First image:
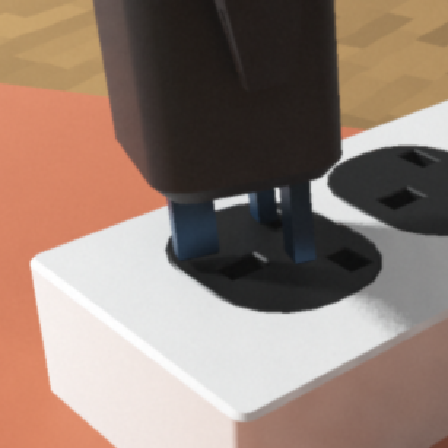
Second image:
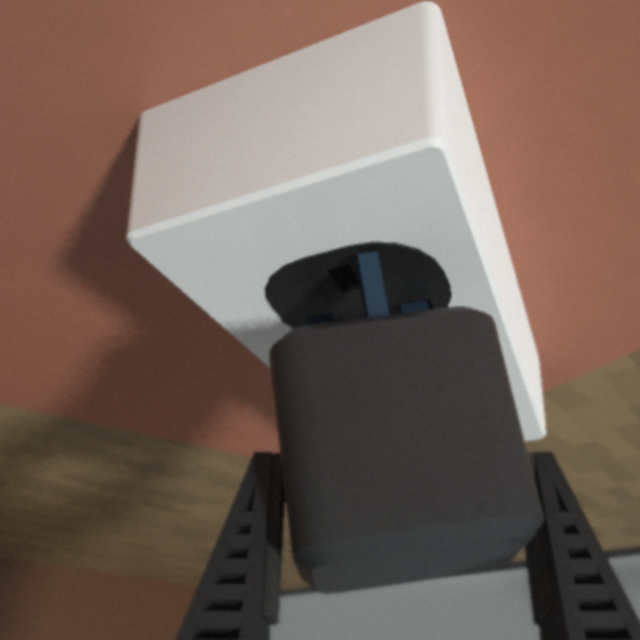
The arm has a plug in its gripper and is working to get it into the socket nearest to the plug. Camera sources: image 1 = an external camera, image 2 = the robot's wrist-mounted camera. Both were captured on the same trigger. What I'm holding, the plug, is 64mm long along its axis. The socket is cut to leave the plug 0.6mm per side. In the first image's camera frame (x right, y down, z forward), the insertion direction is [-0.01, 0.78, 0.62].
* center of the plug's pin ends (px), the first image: (234, 247)
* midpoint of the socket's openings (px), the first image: (273, 253)
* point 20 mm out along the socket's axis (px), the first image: (273, 157)
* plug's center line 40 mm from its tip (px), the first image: (210, 32)
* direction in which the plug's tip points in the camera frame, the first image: [0.08, 0.85, 0.52]
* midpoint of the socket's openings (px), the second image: (358, 298)
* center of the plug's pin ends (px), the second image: (366, 286)
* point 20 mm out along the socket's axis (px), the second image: (359, 377)
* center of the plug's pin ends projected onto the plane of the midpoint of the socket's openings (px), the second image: (366, 279)
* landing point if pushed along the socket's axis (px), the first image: (235, 254)

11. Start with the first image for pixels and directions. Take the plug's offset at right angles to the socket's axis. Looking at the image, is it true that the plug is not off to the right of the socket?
Yes

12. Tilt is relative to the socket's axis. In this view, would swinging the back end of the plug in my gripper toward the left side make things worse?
Yes

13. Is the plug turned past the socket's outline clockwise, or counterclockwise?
clockwise

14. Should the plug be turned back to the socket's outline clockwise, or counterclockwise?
counterclockwise

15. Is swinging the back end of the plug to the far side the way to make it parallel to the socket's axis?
no

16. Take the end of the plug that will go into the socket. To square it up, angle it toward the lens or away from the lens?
Away from the lens
